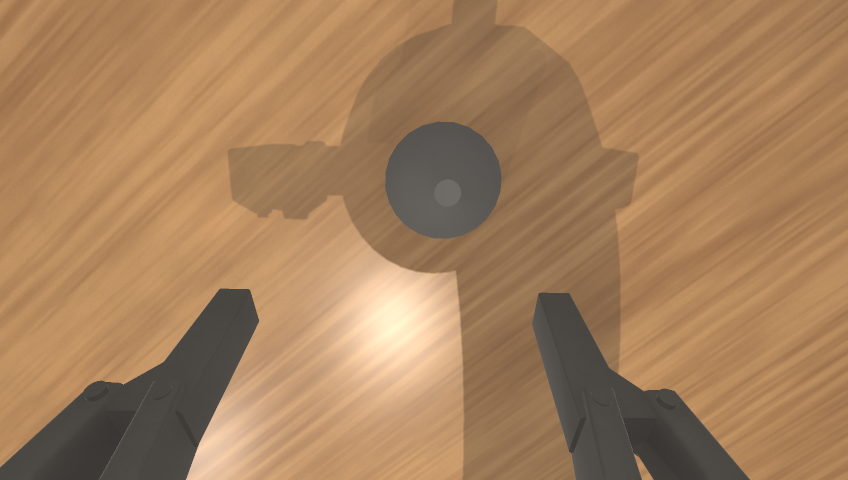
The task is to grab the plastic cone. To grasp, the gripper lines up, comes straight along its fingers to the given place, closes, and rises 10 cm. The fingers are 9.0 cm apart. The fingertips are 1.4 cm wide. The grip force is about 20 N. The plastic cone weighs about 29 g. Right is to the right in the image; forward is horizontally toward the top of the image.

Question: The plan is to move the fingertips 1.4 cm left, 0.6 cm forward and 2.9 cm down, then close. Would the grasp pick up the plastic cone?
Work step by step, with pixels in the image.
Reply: Open fingertips: (248, 262) and (481, 265)
Their height above the table: 2.6 cm
Way in: clear.
Between the pads: nothing. They close 1.4 cm short of it.
Answer: No
